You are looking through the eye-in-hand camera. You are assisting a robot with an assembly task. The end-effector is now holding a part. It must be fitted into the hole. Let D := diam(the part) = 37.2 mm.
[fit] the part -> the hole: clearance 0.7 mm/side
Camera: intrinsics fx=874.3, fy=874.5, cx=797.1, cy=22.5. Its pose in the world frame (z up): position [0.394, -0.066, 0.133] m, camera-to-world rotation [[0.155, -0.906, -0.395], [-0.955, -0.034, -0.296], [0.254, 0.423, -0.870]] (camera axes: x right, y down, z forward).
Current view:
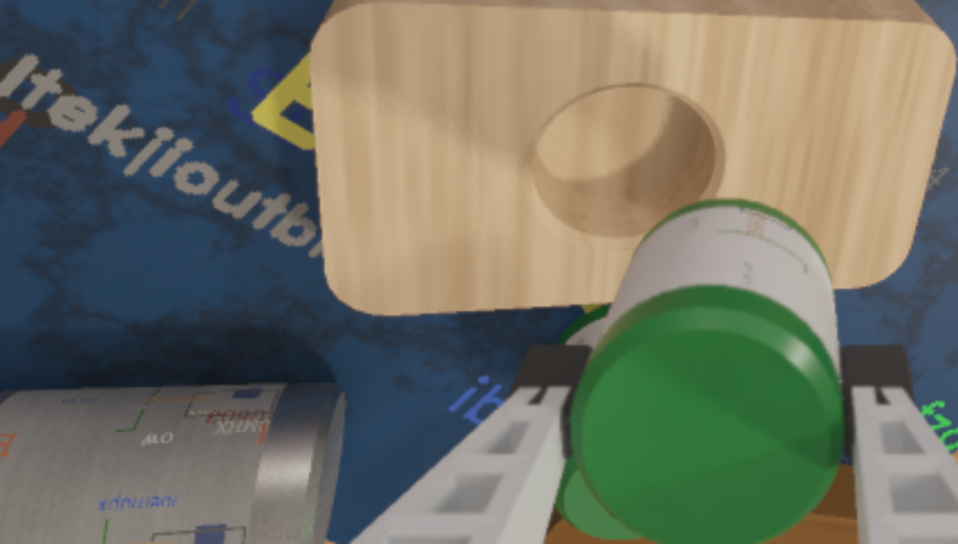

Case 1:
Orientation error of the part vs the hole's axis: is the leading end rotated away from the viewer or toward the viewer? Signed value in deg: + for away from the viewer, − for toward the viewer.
+17

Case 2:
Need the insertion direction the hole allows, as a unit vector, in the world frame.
[0.00, 0.00, -1.00]

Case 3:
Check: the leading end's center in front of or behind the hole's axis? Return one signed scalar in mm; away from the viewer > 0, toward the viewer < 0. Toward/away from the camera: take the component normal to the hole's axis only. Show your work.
Leading end at [729, 291], hole at [627, 170]
Gap along the axis ≈ 38.5 mm
Pushed straight in, it lands at [696, 169]
Its miss has a component of 14.8 px away from the viewer
Scale that way ≈ 3.82 px/mm
Offset = 14.8 / 3.82 = 3.9 mm
Answer: +3.9

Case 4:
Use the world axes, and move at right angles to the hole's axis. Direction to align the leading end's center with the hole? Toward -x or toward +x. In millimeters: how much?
0.0 mm

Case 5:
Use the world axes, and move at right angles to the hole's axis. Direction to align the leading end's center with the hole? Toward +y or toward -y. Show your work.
Move to the right ≈ -14.4 mm, along [0.26, -0.97, 0.00]
Move away from the viewer ≈ -3.9 mm, along [-0.97, -0.26, 0.00]
y: -14.4 × -0.97 + -3.9 × -0.26 = 15.0 mm
Answer: +y

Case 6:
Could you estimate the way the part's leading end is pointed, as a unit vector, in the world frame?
[-0.22, -0.28, -0.93]

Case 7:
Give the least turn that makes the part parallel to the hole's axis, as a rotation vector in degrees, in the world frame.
[17, -13, 0]

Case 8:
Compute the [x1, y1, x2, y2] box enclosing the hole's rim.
[533, 92, 716, 243]

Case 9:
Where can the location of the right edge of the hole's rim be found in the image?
[716, 150]

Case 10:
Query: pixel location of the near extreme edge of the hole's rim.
[609, 94]

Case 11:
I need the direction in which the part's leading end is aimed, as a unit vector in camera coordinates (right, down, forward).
[0.00, -0.19, 0.98]

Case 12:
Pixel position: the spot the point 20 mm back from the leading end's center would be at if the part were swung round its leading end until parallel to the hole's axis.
[752, 377]
